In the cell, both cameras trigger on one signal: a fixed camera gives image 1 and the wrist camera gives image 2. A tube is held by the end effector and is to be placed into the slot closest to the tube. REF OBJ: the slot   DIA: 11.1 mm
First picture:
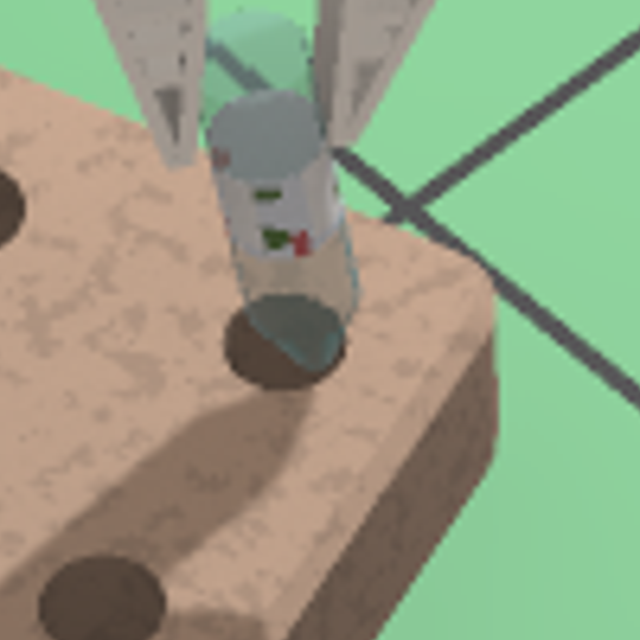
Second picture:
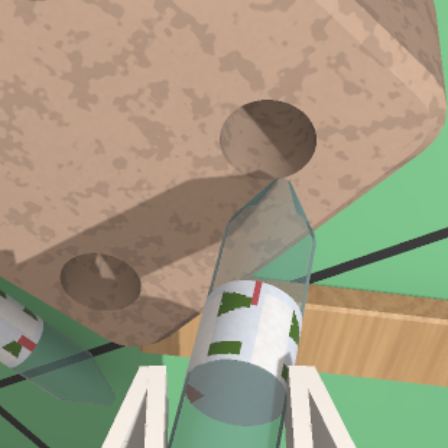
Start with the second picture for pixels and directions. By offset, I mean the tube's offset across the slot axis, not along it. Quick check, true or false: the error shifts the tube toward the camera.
False

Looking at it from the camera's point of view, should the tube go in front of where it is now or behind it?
front

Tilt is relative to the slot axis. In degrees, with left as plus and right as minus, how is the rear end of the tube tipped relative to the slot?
+6.5°

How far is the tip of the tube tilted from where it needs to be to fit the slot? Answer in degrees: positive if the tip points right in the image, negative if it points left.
+6.5°
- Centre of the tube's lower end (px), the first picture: (316, 360)
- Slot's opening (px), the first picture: (284, 342)
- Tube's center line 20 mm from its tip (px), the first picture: (285, 219)
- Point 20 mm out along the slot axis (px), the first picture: (278, 196)
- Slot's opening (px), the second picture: (267, 141)
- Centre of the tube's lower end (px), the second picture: (281, 186)
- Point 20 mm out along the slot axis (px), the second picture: (260, 265)
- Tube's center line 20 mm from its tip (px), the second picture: (254, 310)
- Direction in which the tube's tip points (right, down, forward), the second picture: [0.19, -0.78, 0.59]
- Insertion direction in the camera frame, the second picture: [0.08, -0.80, 0.59]
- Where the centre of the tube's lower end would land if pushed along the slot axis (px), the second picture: (282, 173)
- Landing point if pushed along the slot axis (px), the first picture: (316, 376)
